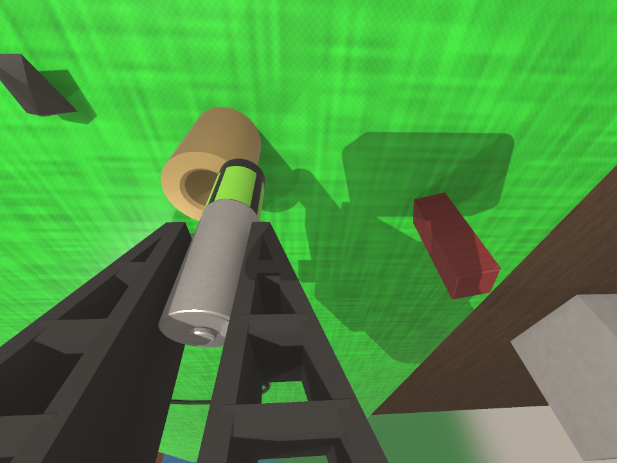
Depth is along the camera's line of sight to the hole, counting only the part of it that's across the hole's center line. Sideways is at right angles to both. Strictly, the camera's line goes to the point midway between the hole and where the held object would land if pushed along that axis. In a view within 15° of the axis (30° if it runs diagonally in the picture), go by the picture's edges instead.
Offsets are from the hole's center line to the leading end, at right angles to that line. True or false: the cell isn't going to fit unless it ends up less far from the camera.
False
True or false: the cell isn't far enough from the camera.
True
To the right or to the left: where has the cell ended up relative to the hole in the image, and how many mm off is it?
To the right, 8.8 mm
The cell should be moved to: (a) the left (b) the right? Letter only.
a
